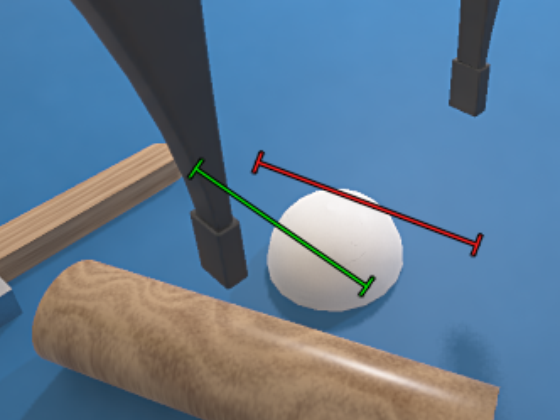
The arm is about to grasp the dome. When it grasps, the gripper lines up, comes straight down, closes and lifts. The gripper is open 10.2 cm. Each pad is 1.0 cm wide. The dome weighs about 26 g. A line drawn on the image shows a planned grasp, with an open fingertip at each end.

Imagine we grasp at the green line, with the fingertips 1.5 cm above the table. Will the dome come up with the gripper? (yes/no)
no
